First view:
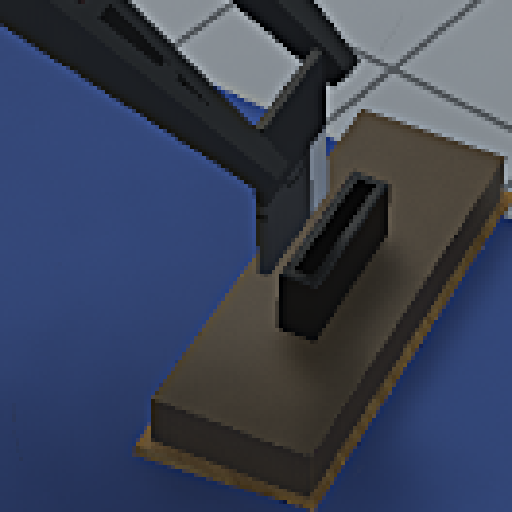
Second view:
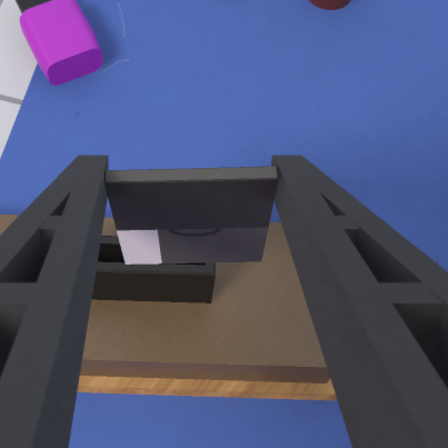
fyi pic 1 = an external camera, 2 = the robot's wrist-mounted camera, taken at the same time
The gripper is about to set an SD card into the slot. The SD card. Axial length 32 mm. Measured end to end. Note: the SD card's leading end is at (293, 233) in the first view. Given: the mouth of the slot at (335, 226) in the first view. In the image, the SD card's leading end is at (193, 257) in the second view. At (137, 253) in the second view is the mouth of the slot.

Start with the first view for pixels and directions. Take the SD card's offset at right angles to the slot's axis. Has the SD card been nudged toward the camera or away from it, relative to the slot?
Toward it
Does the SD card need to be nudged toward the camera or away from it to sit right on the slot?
Away from it
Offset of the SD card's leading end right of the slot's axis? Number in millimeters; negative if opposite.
-7.5
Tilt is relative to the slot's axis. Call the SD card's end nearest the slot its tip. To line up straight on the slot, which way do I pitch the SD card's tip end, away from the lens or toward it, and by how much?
Away from the lens, 4°
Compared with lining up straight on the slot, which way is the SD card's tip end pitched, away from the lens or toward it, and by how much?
Toward the lens, 4°
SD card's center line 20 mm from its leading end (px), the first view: (290, 143)
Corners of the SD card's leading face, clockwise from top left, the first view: (317, 190), (327, 193), (269, 277), (258, 274)
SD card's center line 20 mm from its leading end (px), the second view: (191, 210)
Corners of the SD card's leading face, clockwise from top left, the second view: (125, 253), (260, 250), (261, 262), (125, 264)
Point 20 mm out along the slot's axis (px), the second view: (133, 200)
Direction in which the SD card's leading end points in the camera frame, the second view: [0.05, 0.50, 0.86]
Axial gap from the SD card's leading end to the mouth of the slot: 6.0 mm
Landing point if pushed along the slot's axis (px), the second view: (191, 272)
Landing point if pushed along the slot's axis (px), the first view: (292, 257)
